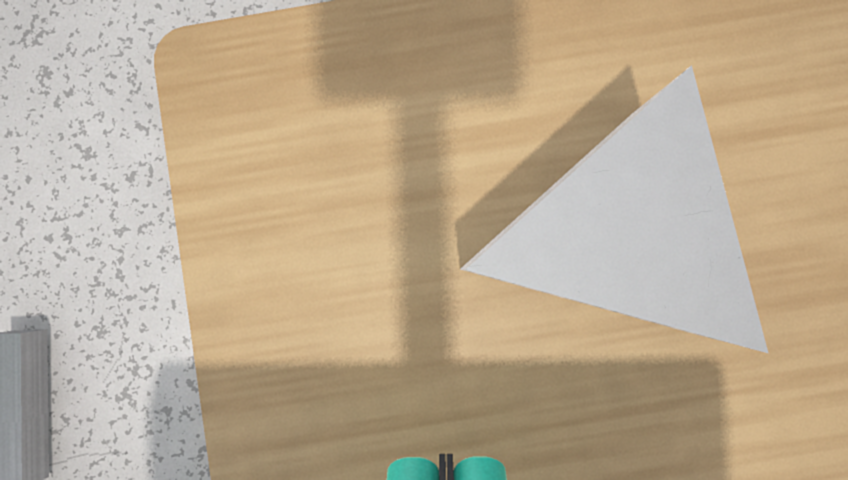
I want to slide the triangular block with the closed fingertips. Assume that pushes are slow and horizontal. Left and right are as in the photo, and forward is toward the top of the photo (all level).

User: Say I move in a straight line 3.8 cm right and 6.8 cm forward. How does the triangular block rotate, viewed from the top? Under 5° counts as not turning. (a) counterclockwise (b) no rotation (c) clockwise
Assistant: c

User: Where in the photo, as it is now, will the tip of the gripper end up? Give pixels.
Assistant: [610, 168]

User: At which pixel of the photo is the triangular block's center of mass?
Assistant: [613, 233]
